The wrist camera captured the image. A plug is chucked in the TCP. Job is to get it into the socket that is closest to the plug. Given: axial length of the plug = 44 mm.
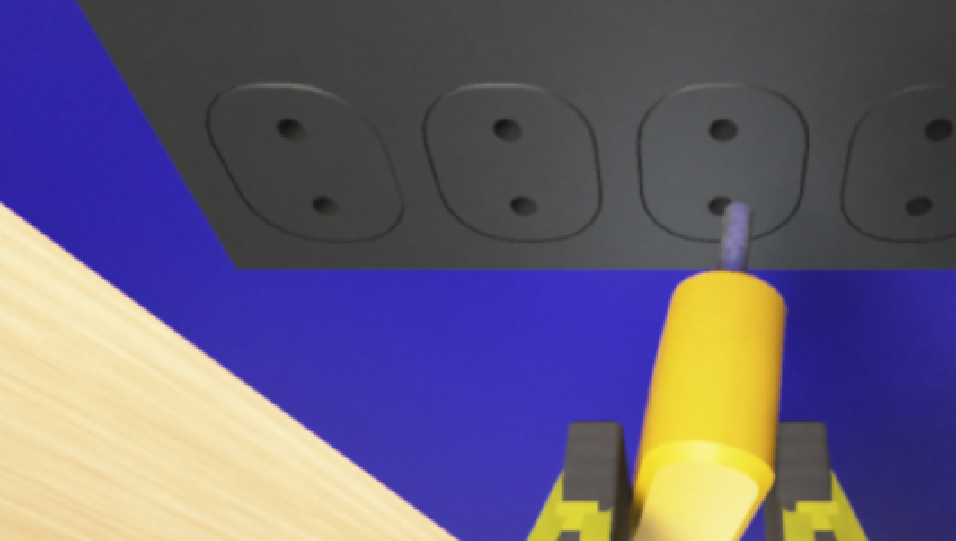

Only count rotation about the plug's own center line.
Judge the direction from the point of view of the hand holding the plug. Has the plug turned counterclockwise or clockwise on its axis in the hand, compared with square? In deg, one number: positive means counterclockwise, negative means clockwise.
-10
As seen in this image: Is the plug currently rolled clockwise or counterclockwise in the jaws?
clockwise
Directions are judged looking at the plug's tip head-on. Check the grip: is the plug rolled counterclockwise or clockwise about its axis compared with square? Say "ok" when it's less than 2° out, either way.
counterclockwise
